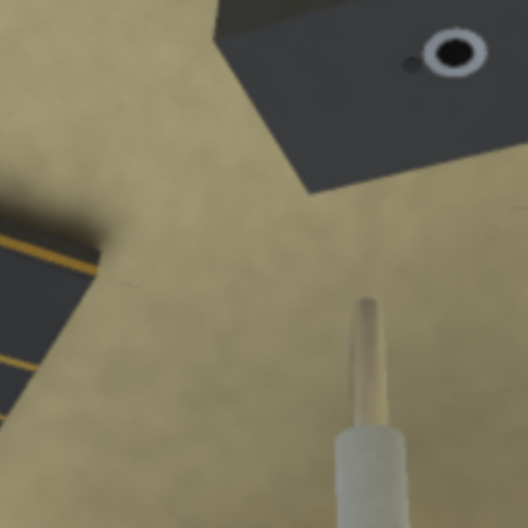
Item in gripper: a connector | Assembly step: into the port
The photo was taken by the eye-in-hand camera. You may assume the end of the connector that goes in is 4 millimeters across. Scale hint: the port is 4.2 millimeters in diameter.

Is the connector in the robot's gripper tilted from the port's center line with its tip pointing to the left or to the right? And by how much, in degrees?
Left, 3 deg
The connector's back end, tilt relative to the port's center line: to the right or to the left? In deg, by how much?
Right, 3 deg
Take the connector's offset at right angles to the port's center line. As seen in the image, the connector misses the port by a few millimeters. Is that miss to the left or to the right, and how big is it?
To the left, 10.1 mm
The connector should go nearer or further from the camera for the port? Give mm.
Nearer, 21.9 mm.
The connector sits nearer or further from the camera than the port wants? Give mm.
Further, 21.9 mm.
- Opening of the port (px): [455, 53]
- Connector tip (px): [365, 303]
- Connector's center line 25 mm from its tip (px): [372, 501]
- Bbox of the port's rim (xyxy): [435, 38, 474, 67]
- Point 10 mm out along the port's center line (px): [457, 118]
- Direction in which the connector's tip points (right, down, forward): [-0.04, -0.81, 0.59]
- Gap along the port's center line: 17.8 mm
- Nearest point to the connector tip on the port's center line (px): [459, 175]
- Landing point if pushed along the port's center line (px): [368, 187]
